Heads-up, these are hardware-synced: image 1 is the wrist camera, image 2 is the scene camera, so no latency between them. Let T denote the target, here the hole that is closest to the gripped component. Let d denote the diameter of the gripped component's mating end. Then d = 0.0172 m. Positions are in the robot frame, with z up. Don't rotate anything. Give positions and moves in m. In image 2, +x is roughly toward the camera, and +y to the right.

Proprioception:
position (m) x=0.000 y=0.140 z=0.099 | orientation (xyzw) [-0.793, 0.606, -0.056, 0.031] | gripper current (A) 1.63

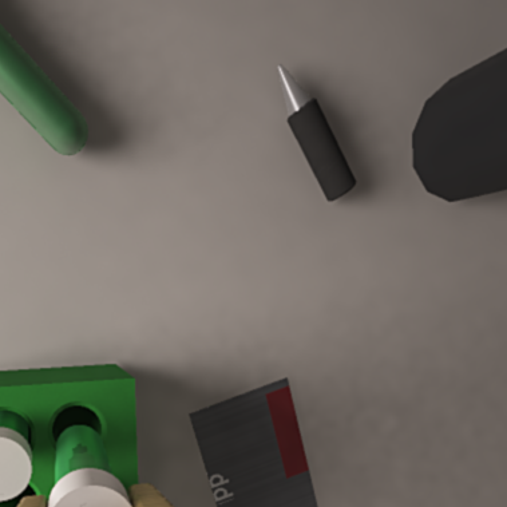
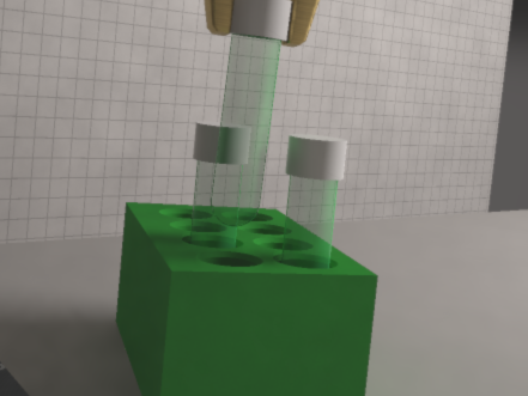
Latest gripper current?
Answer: 1.63 A
